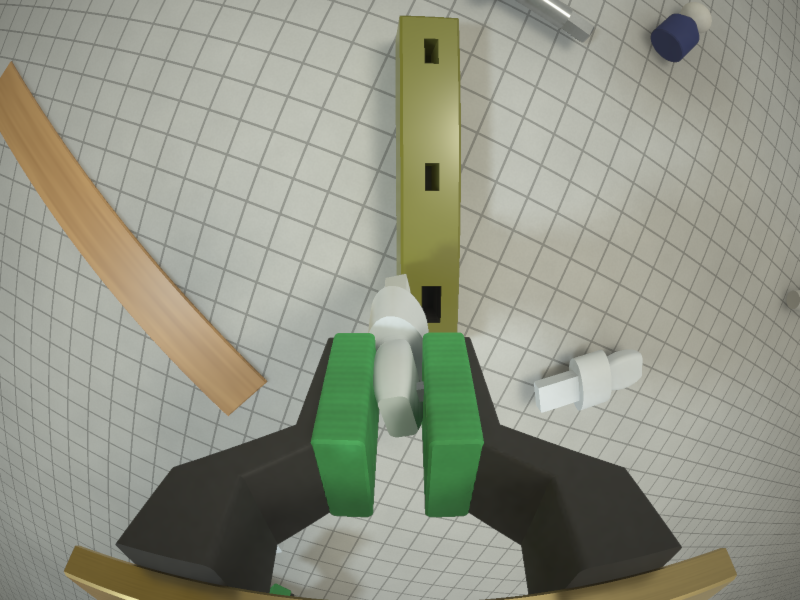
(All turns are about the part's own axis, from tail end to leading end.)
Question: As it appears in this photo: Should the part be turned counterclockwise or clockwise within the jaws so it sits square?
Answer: clockwise
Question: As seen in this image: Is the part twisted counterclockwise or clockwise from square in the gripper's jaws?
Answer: counterclockwise
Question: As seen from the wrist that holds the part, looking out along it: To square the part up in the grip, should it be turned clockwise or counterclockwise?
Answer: clockwise
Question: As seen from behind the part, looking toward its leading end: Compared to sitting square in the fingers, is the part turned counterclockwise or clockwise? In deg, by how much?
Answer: counterclockwise, 12°
